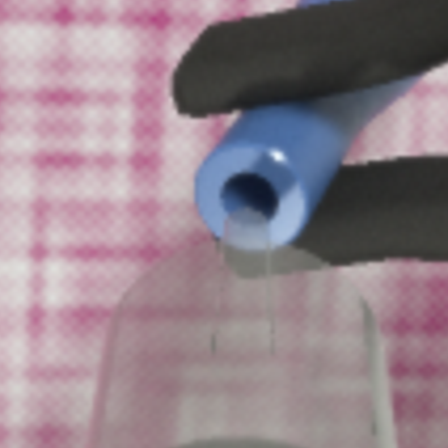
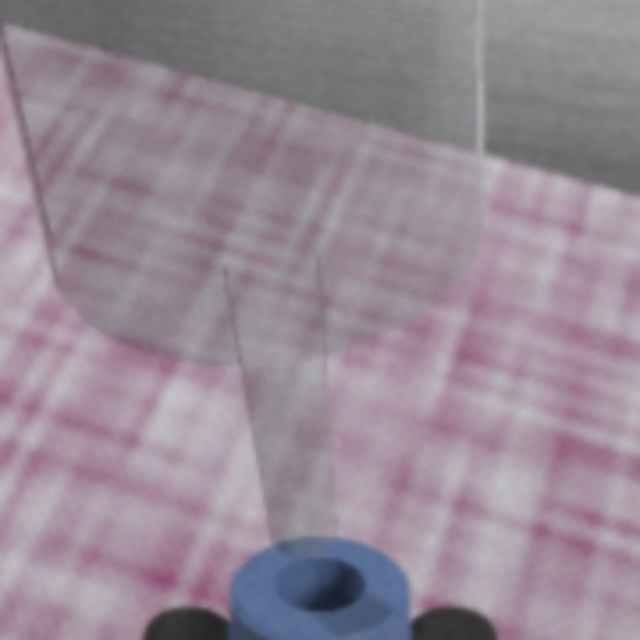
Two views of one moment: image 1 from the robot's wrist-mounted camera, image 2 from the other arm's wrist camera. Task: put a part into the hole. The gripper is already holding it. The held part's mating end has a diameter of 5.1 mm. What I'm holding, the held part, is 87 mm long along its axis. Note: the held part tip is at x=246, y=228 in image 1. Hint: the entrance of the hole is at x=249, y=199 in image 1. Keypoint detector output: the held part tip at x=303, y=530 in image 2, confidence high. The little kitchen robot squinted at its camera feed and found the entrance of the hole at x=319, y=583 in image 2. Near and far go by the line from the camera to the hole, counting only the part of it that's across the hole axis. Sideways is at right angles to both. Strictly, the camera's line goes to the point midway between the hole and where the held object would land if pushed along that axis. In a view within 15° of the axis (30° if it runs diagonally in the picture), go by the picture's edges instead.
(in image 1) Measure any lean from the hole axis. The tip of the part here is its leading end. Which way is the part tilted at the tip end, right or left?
Left

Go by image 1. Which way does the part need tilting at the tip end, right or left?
Right

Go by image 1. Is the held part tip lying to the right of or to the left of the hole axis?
Right

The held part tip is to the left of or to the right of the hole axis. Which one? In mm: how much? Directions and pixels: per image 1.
Right, 1.2 mm

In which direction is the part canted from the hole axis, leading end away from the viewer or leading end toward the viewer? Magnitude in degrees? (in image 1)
Away, 8°

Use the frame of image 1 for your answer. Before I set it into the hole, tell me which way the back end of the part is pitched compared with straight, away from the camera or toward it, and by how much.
Toward the camera by 8°
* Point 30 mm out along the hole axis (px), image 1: x=137, y=364
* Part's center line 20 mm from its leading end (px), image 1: x=243, y=343
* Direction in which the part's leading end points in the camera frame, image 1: [0.03, -0.35, 0.94]
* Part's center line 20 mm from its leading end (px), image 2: x=272, y=268
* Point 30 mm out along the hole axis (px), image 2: x=319, y=115
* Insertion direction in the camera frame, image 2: [0.00, 0.95, 0.32]
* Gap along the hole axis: 4.3 mm
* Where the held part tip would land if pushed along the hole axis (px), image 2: x=304, y=591
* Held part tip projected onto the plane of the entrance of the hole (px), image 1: x=259, y=208
